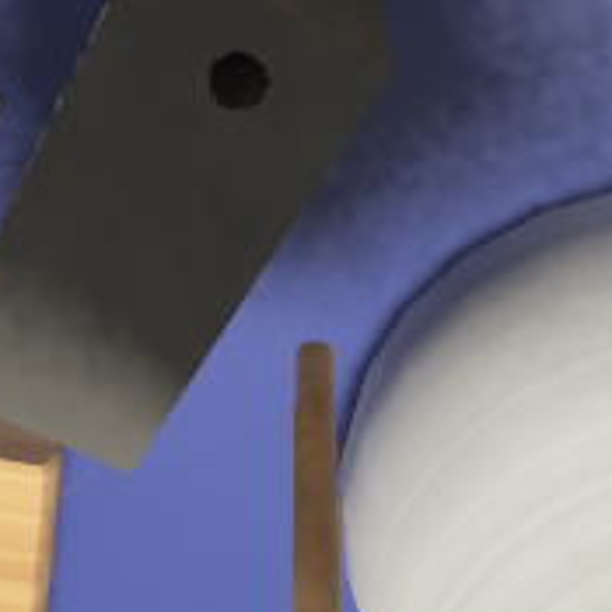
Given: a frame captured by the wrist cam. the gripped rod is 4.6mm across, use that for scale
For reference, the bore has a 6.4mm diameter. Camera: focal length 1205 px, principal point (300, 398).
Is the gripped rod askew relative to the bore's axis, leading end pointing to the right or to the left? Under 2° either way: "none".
none

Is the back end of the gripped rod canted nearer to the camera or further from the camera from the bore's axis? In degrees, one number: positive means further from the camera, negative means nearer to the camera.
2

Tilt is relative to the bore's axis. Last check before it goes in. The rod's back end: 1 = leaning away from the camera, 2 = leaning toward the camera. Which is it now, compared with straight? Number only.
1

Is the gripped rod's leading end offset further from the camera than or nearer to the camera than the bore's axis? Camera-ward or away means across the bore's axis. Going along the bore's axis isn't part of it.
Further

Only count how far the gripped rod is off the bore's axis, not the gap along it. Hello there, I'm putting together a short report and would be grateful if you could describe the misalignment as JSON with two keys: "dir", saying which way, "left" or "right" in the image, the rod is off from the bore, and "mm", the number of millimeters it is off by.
{"dir": "right", "mm": 10.3}

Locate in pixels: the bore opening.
(238, 82)

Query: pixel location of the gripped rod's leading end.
(314, 356)

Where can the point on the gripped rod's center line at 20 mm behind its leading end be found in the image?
(315, 466)

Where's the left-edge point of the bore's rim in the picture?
(208, 80)

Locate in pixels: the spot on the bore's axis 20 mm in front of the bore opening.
(226, 163)

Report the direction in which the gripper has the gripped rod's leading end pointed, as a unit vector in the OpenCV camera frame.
[0.00, -0.61, 0.79]

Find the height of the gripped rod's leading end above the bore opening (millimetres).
2.0 mm

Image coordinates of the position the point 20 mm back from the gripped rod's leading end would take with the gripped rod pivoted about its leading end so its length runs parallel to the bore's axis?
(313, 460)

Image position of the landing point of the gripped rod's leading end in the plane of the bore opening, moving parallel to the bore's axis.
(314, 347)
